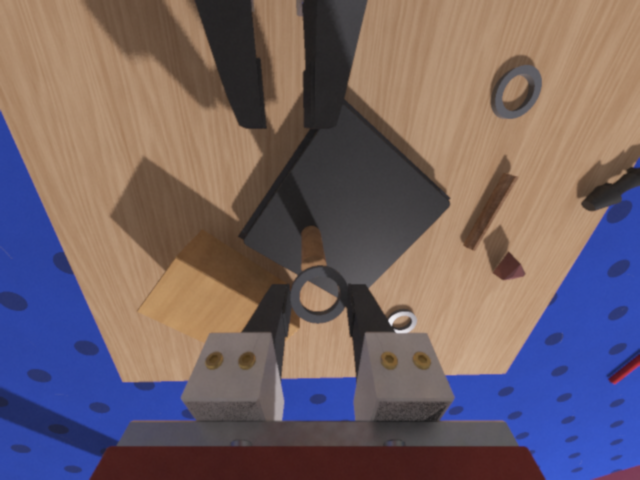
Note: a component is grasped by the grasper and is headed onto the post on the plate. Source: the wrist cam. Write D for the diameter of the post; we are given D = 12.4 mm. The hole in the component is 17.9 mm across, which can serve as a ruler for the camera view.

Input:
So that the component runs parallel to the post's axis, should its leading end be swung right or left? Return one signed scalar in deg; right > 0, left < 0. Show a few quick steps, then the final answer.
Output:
Leading end at [318, 292]
10 mm back along its center line: [322, 301]
If it were straight, that would be at [320, 307]
The difference has a component of 2.5 px right
At about 2.43 px/mm, that's 2.5 / 2.43 = 1.0 mm
Its rear end leans asin(1.0 / 10) = 6° that way, so its leading end points left
=> 6

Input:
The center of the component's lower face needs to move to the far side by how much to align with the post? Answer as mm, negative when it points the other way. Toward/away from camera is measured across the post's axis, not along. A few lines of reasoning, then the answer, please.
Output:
Leading end at [318, 292], post at [314, 266]
Gap along the axis ≈ 12.4 mm
Pushed straight on, it lands at [317, 276]
Its miss has a component of 10.2 px to the far side
Scale that way ≈ 1.7 px/mm
Offset = 10.2 / 1.7 = 6.0 mm
=> -6.0

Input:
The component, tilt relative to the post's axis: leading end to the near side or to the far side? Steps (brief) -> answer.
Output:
Leading end at [318, 292]
10 mm back along its center line: [322, 301]
If it were straight, that would be at [320, 307]
The difference has a component of 5.1 px to the near side
At about 1.89 px/mm, that's 5.1 / 1.89 = 2.7 mm
Its rear end leans asin(2.7 / 10) = 16° that way, so its leading end points to the far side
=> Far side
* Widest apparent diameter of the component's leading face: 57 px
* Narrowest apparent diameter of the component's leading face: 53 px
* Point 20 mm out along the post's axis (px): [316, 292]
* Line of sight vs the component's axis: 24°
